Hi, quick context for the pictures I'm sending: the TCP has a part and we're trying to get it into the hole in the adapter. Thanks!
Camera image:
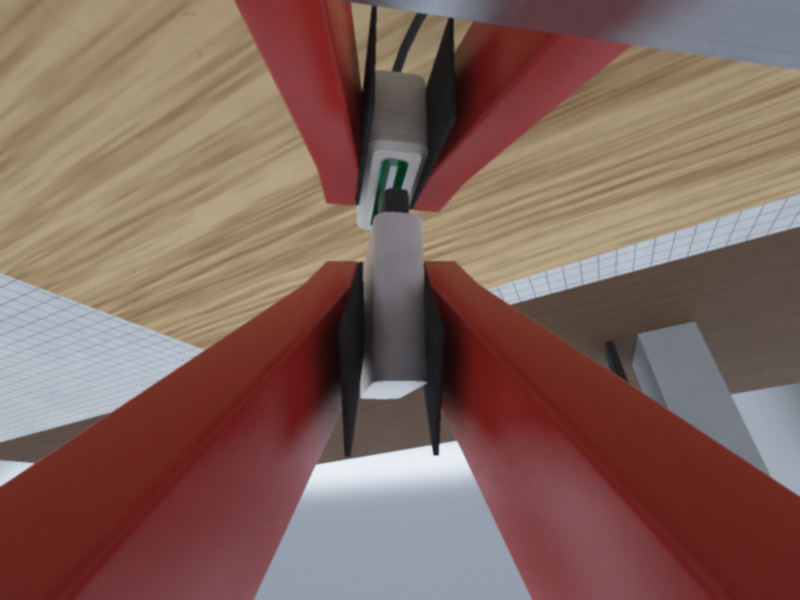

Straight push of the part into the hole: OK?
Yes. It's lined up and straight, so guide it straight in.
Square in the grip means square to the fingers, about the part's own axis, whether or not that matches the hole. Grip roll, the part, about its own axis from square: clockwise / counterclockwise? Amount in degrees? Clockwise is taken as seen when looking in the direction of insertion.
8 degrees clockwise
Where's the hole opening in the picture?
[387, 198]
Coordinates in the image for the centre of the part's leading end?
[387, 222]
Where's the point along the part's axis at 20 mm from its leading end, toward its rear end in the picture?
[388, 291]
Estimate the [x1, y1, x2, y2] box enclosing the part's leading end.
[371, 187, 409, 248]
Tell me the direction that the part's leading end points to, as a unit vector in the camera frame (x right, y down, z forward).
[-0.01, -0.95, 0.31]
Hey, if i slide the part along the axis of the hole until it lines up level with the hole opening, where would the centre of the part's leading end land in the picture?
[387, 197]
